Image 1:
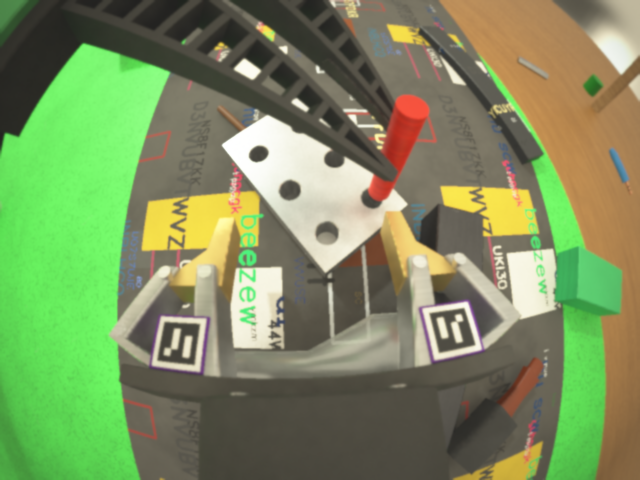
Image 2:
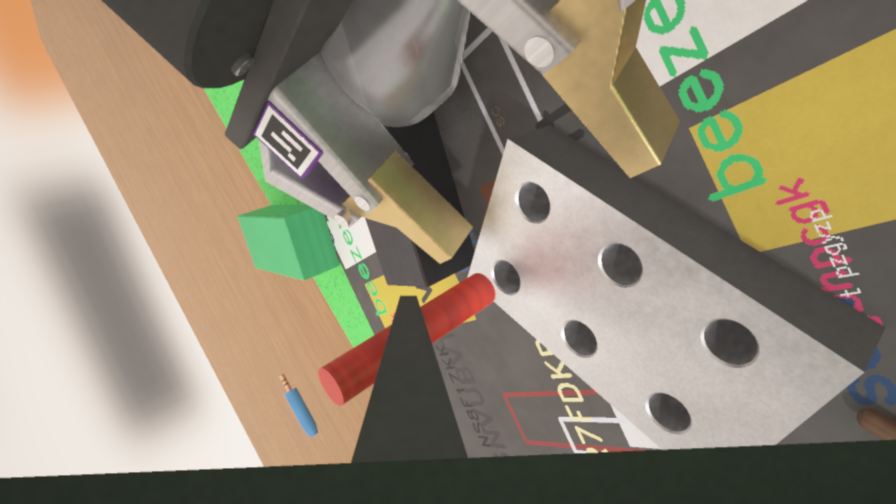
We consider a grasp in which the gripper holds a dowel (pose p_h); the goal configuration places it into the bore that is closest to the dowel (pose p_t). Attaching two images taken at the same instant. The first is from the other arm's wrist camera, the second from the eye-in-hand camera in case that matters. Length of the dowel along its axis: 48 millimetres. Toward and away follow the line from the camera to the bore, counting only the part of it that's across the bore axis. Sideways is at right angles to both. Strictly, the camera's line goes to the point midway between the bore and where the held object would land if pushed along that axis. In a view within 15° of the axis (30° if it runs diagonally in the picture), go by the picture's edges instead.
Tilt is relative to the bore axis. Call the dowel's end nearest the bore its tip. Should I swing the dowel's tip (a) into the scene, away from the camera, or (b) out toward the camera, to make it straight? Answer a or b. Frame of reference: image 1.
a
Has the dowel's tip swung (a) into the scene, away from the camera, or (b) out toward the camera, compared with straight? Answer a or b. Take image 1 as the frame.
b
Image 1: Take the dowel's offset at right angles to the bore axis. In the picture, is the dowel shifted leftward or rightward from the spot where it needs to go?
It's shifted rightward.
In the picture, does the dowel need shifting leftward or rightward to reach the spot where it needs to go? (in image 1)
It needs shifting leftward.
